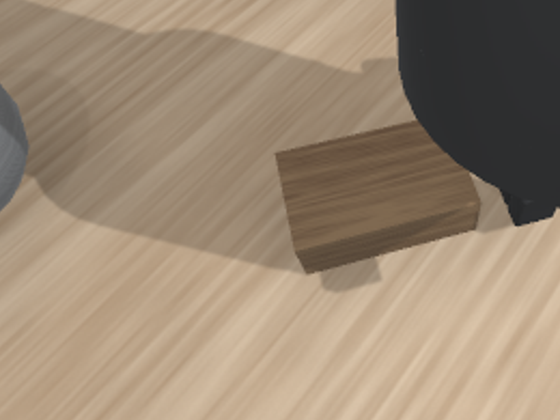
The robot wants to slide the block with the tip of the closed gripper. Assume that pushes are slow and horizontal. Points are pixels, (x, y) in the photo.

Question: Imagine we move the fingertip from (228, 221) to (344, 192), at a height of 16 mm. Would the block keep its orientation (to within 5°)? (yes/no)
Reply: yes
